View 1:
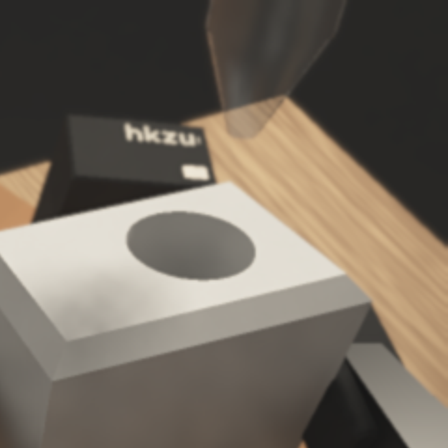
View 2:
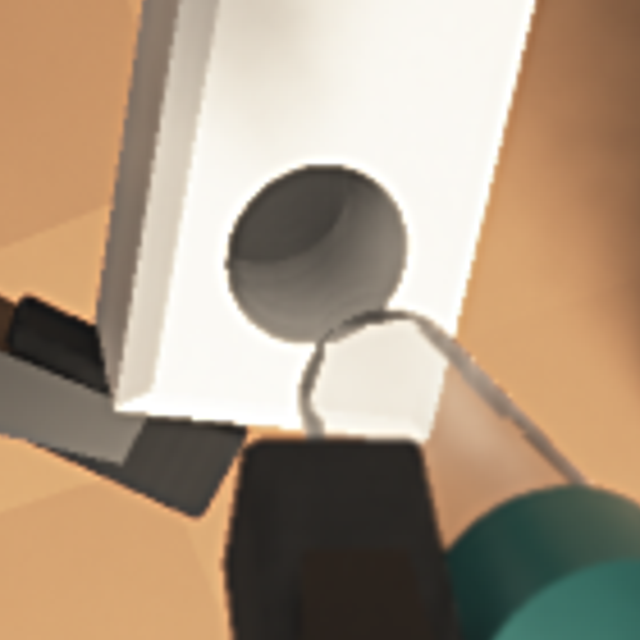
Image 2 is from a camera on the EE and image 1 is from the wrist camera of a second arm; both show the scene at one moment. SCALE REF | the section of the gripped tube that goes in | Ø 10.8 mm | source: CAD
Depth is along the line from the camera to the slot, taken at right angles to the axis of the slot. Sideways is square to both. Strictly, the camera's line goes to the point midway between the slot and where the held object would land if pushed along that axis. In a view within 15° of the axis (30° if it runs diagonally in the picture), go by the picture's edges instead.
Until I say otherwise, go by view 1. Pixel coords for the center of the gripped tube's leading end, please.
(242, 133)
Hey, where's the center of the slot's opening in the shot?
(189, 244)
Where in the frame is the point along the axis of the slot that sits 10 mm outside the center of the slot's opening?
(215, 155)
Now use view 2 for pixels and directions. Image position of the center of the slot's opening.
(316, 256)
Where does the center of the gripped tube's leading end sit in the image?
(344, 345)
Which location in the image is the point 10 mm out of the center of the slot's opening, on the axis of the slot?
(341, 295)
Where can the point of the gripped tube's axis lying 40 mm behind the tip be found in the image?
(531, 584)
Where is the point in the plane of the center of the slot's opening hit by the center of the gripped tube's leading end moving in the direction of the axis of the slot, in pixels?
(316, 297)
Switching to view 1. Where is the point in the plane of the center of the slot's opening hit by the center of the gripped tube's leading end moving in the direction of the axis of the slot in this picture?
(211, 235)
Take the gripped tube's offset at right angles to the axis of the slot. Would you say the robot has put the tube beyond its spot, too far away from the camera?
Yes
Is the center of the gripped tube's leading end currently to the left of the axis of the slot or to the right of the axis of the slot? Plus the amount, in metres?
right, 0.0018 m
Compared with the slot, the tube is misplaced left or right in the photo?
Right
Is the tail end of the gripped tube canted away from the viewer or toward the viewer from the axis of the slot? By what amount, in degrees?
away, 2°
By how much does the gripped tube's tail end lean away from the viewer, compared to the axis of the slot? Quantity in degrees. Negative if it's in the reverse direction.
2
